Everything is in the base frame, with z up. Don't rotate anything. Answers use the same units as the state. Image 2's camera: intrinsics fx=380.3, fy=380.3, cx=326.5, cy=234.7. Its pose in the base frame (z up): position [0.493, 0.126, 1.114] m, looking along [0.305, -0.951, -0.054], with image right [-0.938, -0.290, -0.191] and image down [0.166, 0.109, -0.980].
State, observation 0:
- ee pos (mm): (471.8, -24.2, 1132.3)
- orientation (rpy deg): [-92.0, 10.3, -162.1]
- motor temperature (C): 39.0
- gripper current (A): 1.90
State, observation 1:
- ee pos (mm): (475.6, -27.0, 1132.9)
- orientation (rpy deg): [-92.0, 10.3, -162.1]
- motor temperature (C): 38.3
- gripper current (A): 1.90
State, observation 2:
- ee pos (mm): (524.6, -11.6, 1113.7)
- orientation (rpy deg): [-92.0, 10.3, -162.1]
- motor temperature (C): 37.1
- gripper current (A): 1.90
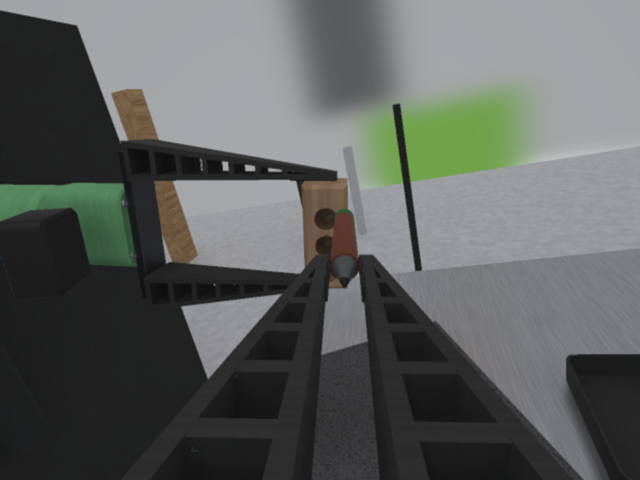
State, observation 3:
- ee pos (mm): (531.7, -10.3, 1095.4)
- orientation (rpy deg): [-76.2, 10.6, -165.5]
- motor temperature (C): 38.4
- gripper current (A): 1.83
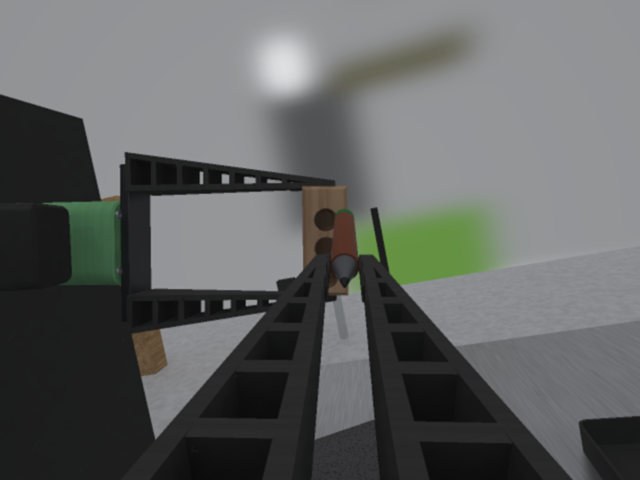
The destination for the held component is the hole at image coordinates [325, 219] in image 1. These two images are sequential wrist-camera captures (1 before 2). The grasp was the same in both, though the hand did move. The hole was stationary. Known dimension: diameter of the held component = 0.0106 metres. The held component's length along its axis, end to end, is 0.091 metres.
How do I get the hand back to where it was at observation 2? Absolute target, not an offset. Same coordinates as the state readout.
(524.6, -11.6, 1113.7)
